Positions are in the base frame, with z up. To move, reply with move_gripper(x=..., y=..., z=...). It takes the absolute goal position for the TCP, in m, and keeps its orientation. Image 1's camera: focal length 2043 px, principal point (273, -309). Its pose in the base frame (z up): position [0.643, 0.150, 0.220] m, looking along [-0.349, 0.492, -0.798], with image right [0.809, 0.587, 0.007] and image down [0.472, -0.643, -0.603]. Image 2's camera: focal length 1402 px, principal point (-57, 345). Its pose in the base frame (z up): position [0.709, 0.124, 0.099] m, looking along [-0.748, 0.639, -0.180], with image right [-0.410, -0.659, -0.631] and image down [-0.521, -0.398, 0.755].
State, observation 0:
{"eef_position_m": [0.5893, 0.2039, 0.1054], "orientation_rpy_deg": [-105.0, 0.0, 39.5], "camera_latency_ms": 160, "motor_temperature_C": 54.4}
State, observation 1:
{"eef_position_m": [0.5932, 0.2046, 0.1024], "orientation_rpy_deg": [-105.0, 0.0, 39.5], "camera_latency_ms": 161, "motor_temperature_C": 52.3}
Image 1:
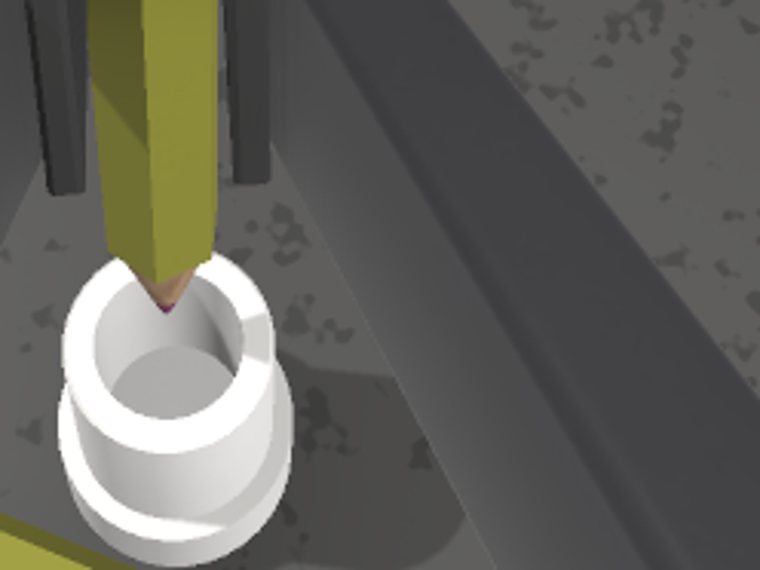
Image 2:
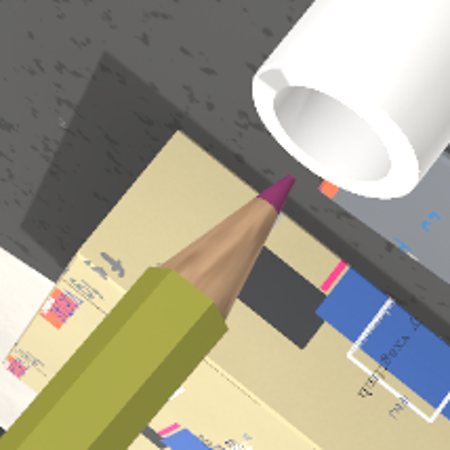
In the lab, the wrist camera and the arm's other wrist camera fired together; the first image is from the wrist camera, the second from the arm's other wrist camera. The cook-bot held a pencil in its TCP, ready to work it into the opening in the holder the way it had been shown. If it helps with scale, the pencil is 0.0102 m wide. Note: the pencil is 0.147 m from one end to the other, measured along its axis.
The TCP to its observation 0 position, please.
move_gripper(x=0.5893, y=0.2039, z=0.1054)
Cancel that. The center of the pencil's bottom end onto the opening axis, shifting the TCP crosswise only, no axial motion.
move_gripper(x=0.5939, y=0.2037, z=0.1024)
